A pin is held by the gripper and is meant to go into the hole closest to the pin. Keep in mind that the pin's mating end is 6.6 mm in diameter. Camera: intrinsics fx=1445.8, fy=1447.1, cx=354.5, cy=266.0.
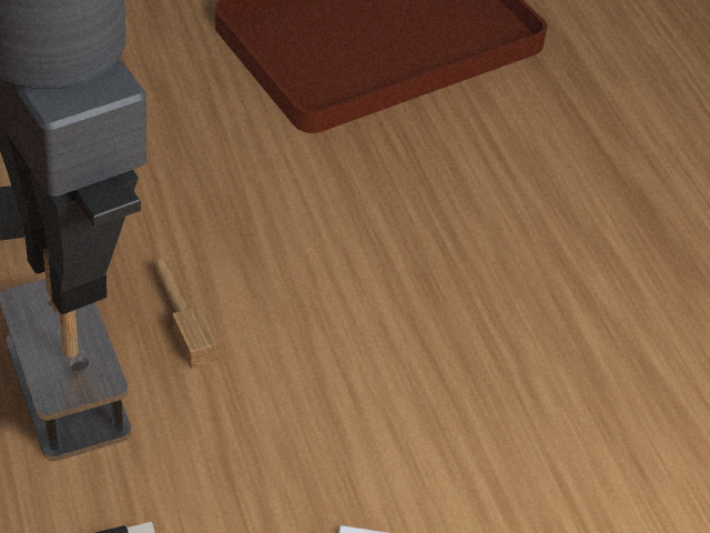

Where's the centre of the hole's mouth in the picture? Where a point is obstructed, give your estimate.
[79, 363]
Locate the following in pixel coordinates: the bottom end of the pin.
[70, 352]
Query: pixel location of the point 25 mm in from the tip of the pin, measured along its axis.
[67, 315]
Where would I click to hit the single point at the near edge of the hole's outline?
[80, 370]
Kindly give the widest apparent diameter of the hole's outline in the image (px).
19 px
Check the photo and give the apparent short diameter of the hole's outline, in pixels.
15 px
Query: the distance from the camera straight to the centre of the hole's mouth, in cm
64.2 cm
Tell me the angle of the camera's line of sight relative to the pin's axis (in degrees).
38°
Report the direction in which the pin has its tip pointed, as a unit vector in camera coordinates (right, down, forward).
[-0.10, 0.66, 0.75]
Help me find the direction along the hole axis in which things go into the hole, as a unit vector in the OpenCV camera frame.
[-0.07, 0.67, 0.74]
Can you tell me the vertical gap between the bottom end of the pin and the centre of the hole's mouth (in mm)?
6.2 mm
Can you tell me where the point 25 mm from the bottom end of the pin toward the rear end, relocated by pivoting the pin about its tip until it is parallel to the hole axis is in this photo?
[65, 314]
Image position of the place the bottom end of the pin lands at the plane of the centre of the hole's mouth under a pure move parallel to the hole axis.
[71, 360]
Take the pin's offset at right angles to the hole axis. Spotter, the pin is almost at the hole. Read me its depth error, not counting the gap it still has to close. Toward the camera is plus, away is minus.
-1.9 mm
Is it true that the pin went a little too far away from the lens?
Yes
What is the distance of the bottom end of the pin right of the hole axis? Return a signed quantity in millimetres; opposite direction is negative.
-3.2
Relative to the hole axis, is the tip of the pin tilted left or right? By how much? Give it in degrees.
Left, 2°
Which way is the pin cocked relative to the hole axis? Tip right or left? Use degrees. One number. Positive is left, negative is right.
+2
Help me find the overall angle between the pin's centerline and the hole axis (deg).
2°
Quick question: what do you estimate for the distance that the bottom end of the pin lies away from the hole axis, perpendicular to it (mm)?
3.7 mm
